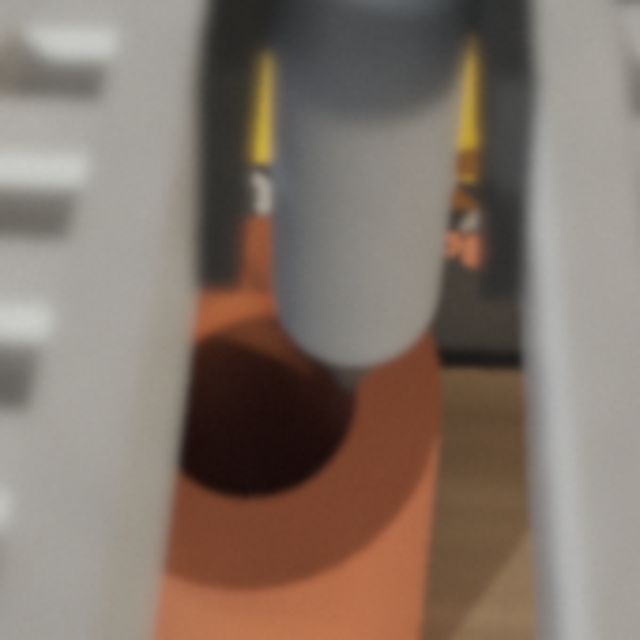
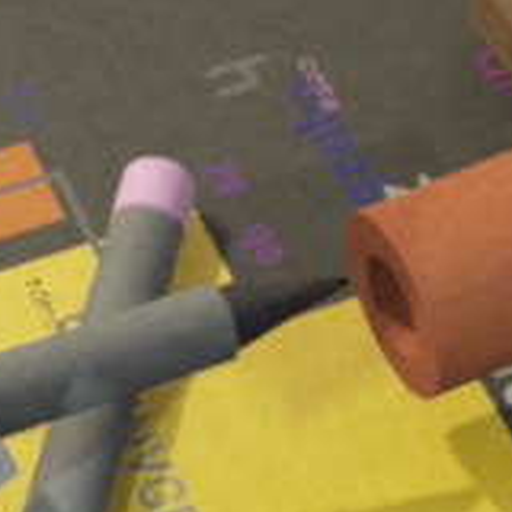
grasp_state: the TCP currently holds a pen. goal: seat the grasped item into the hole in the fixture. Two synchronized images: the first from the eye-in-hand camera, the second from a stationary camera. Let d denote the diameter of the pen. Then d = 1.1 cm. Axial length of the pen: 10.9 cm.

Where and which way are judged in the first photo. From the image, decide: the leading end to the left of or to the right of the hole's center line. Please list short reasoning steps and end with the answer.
Leading end at (349, 382), hole at (253, 392)
Gap along the axis ≈ 3.2 mm
Pushed straight in, it lands at (349, 401)
Its miss has a component of 95.5 px to the right
Scale that way ≈ 13.72 px/mm
Offset = 95.5 / 13.72 = 7.0 mm
Answer: Right
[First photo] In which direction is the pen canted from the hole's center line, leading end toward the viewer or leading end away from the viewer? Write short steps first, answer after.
If it were straight, the pen would be seen about 24° from end-on
It's seen about 19° from end-on
Its rear end leans 24 - 19 = 5° toward the viewer, so its leading end points away from the viewer
Answer: Away
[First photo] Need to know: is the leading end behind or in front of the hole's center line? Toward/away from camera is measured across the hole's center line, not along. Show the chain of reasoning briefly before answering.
The first photo: leading end at (349, 382), hole at (253, 392)
The second photo: leading end at (346, 280), hole at (391, 306)
Let g be the gap along the axis, d the offset away from the first photo's camera, and s the offset to the right in the first photo
s ≈ 7.0 mm
In the first photo it looks 0.2 mm out along the axis: 0.4 g + 0.92 d - 0.05 s = 0.2
In the second photo it looks 4.3 mm out along the axis: 0.96 g + 0.21 d + 0.2 s = 4.3
Solving: g = 3.2 mm, d = -0.8 mm
Answer: In front
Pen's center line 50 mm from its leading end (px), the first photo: (367, 62)
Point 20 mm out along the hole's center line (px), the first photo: (248, 265)
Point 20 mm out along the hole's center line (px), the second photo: (259, 360)
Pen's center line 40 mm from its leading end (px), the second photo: (76, 369)
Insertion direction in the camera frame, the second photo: [0.88, -0.37, 0.31]
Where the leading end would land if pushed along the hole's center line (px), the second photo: (367, 271)
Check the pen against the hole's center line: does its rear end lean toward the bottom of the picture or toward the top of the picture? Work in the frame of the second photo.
Up
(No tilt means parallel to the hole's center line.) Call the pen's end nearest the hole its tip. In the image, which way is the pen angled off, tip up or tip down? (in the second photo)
Tip down
